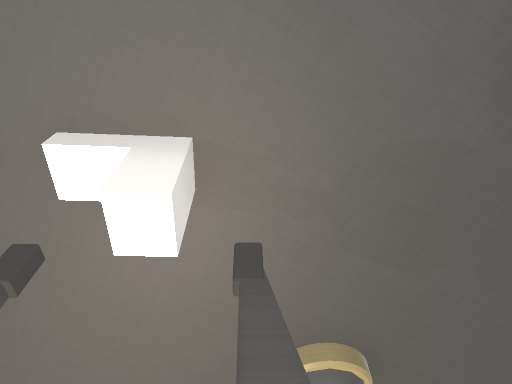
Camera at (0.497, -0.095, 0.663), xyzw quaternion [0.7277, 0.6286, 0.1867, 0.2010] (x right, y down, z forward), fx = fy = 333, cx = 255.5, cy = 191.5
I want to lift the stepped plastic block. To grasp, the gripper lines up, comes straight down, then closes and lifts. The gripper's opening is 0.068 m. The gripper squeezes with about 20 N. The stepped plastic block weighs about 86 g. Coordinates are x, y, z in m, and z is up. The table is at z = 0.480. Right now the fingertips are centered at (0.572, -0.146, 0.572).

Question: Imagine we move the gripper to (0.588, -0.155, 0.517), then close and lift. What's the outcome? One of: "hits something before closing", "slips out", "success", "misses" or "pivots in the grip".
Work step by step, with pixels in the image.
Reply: Open fingertips: (96, 205) and (226, 204)
Their height above the table: 0.037 m
Way in: clear.
The fingers overlap it by 0.026 m from their tips.
Width at the pads: 0.030 m
Once gripped, the pads press on it head-on.
Weight: about 86 g
Center of mass: (138, 183), 0.014 m horizontally from the middle of where it's gripped
The pads can hold that.
Answer: success
